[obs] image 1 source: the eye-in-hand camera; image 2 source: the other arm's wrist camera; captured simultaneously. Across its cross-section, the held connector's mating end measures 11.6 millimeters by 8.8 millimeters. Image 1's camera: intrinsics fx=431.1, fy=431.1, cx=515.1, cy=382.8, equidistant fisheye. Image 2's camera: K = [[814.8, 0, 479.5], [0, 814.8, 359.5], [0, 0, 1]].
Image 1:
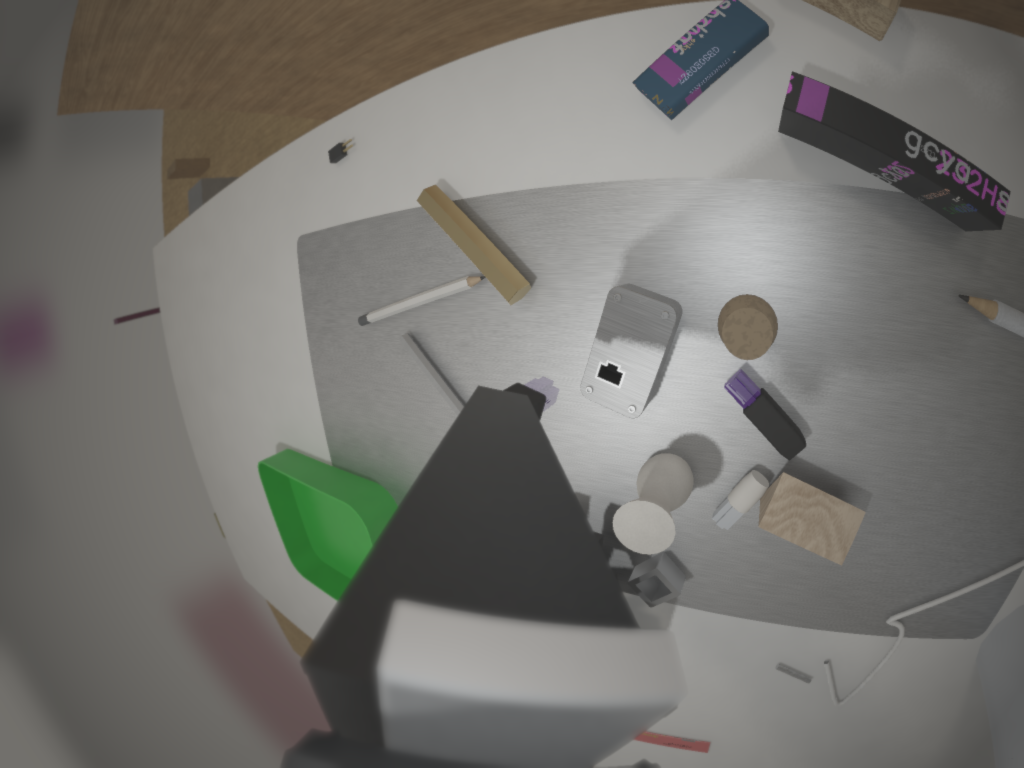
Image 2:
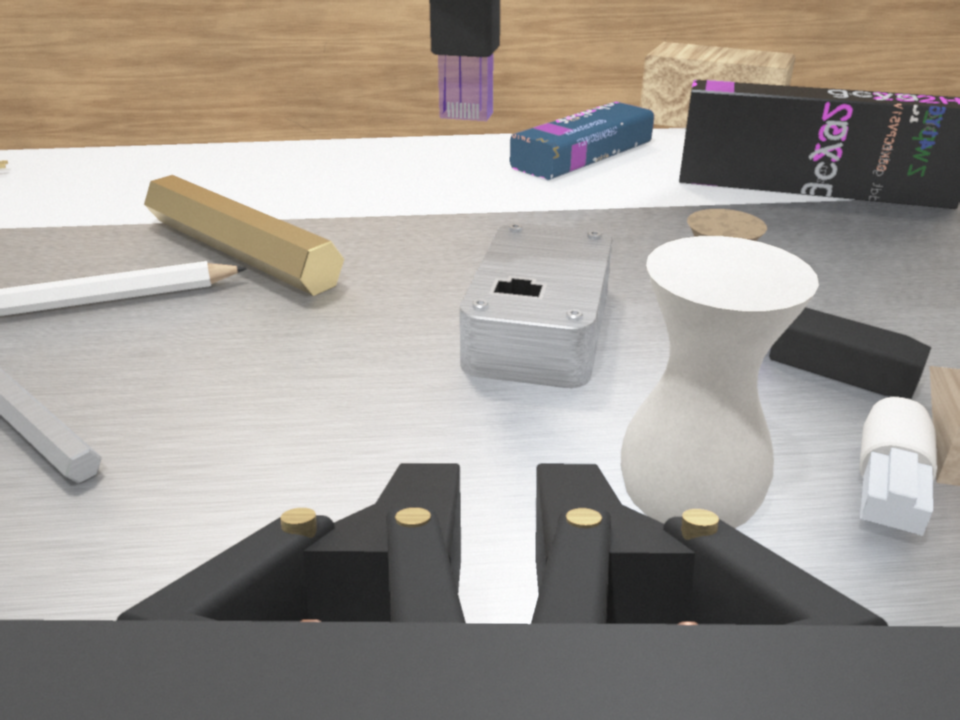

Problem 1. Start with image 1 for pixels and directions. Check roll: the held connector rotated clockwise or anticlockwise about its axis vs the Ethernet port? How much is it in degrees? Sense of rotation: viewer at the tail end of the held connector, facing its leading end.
0.0°
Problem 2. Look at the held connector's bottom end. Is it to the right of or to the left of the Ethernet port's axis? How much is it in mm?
13.5 mm left
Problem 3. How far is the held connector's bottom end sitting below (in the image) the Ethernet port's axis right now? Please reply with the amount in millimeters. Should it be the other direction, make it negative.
-3.7
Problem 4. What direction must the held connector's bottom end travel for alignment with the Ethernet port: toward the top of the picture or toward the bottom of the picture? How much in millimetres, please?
3.7 mm down
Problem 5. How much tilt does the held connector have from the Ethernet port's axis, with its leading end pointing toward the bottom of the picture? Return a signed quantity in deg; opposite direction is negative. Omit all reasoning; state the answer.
0.0
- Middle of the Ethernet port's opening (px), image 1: (610, 375)
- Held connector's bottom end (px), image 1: (545, 390)
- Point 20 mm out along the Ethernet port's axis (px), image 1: (596, 386)
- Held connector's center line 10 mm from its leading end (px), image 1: (534, 397)
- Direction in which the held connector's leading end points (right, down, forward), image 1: [0.50, -0.28, 0.82]
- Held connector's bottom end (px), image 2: (466, 116)
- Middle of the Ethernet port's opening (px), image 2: (518, 288)
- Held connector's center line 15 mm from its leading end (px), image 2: (465, 50)
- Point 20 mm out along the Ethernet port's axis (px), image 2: (520, 218)
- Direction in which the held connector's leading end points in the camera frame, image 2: [0.00, 0.84, 0.54]
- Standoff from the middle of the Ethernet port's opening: 44.9 mm
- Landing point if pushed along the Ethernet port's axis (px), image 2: (467, 283)
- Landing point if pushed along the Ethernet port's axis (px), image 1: (585, 363)
